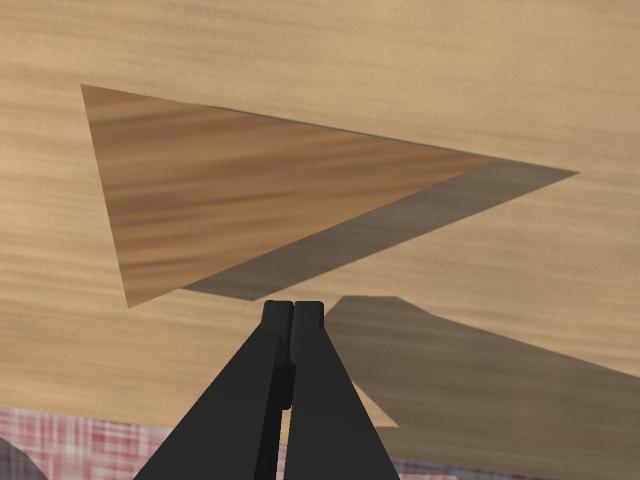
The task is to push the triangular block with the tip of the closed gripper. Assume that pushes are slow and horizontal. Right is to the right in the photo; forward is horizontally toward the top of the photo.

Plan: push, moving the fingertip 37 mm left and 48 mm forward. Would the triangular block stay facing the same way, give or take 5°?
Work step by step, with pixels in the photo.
The push goes from (295, 324) to (141, 134).
In the photo, it goes mostly up.
The center of mass is at (240, 185).
The push's line passes left of the center of mass.
Pushing up, left of the center of mass, turns it clockwise.
Answer: No

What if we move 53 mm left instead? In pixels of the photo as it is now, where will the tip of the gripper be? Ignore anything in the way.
(97, 321)

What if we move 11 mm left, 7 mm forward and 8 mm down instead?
(260, 289)

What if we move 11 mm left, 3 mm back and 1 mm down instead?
(256, 331)
